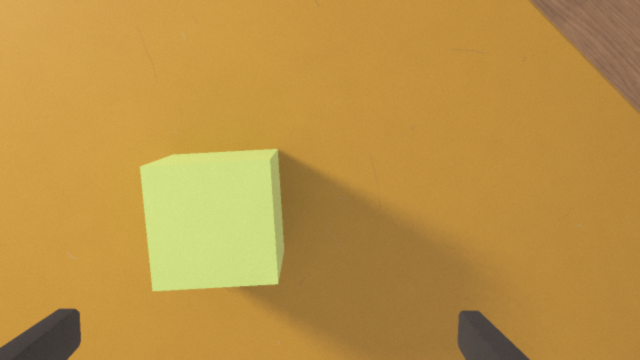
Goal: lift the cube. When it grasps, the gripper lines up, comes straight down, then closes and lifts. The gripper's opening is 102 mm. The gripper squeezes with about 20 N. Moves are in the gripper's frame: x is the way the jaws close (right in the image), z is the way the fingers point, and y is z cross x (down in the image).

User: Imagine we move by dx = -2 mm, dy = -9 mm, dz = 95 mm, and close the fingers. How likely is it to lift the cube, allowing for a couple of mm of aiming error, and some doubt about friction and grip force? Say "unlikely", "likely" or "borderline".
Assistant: borderline
